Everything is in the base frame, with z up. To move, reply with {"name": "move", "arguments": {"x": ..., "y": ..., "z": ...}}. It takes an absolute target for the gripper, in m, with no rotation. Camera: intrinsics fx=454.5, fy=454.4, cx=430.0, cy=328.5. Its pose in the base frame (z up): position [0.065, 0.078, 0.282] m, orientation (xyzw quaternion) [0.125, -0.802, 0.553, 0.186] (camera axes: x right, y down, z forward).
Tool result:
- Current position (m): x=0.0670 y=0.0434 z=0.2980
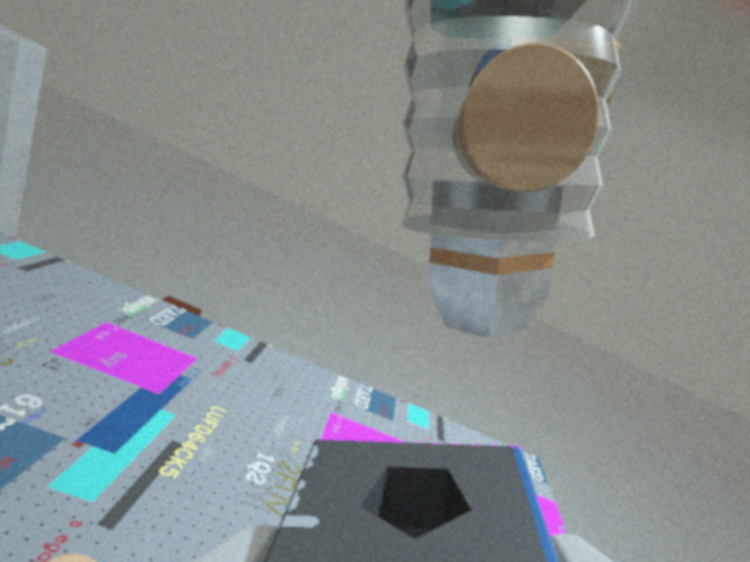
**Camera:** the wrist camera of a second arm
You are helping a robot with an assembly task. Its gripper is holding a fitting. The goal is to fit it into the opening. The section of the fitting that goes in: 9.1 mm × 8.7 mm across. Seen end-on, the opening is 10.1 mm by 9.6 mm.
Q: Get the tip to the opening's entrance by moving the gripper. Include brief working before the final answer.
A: Now at x=0.0670 y=0.0434 z=0.2980
Move by x=-0.0024 y=0.0003 z=-0.0177
x: 0.0670 - 0.0024 = 0.0646
y: 0.0434 + 0.0003 = 0.0437
z: 0.2980 - 0.0177 = 0.2803
Final answer: {"name": "move", "arguments": {"x": 0.0646, "y": 0.0437, "z": 0.2803}}
